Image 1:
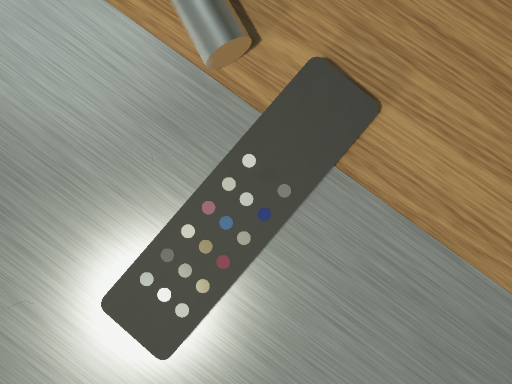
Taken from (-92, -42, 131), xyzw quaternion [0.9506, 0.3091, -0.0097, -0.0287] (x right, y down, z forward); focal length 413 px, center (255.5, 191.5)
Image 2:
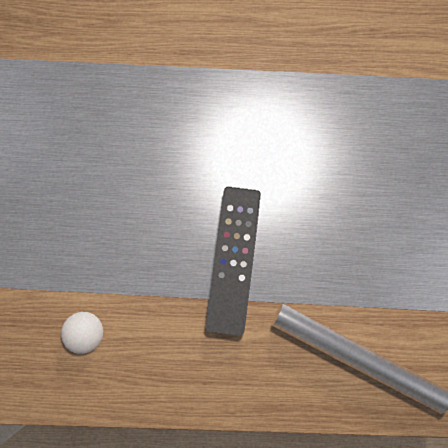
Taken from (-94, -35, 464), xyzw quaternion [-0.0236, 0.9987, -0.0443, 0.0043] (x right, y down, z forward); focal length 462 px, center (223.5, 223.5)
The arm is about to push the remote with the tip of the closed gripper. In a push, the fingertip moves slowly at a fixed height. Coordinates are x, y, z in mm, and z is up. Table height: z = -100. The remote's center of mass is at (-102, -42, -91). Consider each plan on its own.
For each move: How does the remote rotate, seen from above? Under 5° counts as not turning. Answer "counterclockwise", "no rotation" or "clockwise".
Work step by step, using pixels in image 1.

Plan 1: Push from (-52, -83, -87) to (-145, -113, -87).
Center of mass: (242, 205)
Path: (272, 327) to (95, 267)
Looking along the push, its line passes 55 mm left of the center of mass.
Pushing on the left turns it clockwise.
Answer: clockwise

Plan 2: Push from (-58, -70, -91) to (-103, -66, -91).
Center of mass: (242, 205)
Path: (279, 297) to (214, 241)
Looking along the push, its line passes 24 mm left of the center of mass.
Pushing on the left turns it clockwise.
Answer: clockwise

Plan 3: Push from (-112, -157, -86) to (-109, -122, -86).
Center of mass: (242, 205)
Path: (94, 376) to (140, 323)
The line of the push goes through the center of mass.
That leaves almost no lever to turn it.
Answer: no rotation

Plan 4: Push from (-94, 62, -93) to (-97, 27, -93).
Center of mass: (242, 205)
Path: (365, 62) to (324, 109)
The line of the push goes through the center of mass.
That leaves almost no lever to turn it.
Answer: no rotation

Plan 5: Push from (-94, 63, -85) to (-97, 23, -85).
Center of mass: (242, 205)
Path: (370, 55) to (322, 111)
The line of the push goes through the center of mass.
That leaves almost no lever to turn it.
Answer: no rotation
